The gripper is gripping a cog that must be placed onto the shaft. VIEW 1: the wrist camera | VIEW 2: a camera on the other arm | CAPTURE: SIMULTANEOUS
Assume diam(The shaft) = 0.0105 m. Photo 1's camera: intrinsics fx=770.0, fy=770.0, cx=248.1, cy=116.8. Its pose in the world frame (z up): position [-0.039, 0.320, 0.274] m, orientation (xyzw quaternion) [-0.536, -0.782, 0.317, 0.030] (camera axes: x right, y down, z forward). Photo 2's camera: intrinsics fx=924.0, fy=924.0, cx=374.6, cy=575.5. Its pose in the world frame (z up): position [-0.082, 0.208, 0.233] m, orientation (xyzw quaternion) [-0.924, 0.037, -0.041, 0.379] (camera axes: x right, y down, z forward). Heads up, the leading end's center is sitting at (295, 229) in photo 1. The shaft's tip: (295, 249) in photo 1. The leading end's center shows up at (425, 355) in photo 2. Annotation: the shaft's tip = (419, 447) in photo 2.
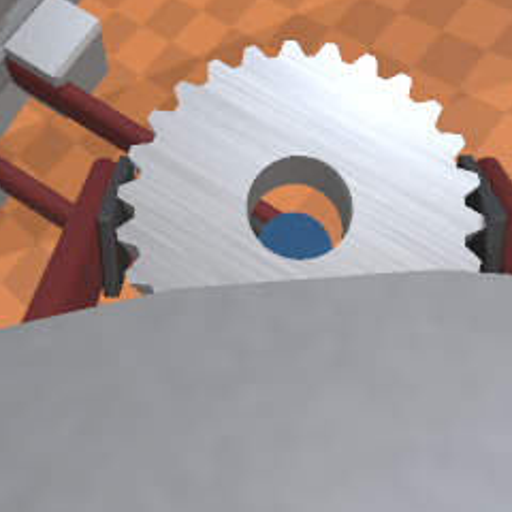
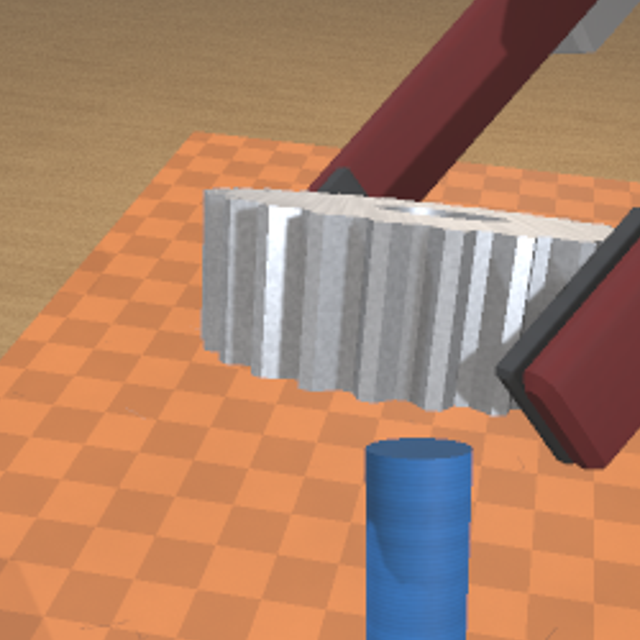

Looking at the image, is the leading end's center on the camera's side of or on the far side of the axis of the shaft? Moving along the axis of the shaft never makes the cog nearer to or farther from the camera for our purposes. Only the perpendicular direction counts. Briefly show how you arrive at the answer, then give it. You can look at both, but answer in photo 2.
Photo 2: leading end at (425, 355), shaft at (419, 447)
Photo 1: leading end at (295, 229), shaft at (295, 249)
Let g be the gap along the axis, d the offset away from photo 2's camera, and s the offset to the right in photo 2
s ≈ 0.5 mm
In photo 2 it looks 8.5 mm out along the axis: 0.98 g + 0.2 d = 8.5
In photo 1 it looks -1.5 mm across the axis (right is positive): 1.0 d + 0.06 s = -1.5
Solving: g = 9.0 mm, d = -1.5 mm
=> Camera's side
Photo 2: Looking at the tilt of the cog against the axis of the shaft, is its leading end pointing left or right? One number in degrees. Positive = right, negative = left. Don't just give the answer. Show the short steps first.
Leading end at (425, 355)
10 mm back along its center line: (439, 242)
If it were straight, that would be at (427, 241)
The difference has a component of 11.5 px right
At about 11.24 px/mm, that's 11.5 / 11.24 = 1.0 mm
Its tail end leans asin(1.0 / 10) = 6° that way, so its leading end points left
=> -6
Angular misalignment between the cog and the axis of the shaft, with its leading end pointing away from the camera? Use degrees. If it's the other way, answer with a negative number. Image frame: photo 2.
5
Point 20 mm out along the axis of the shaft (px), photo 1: (324, 210)
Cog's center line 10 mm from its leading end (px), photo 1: (298, 211)
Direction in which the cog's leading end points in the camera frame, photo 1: [0.02, 0.34, 0.94]
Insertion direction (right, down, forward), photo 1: [-0.11, 0.38, 0.92]
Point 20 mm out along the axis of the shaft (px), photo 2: (422, 229)
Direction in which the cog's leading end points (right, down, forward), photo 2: [-0.10, 0.91, 0.41]
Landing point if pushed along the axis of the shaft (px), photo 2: (423, 451)
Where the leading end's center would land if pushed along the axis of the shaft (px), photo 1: (284, 245)
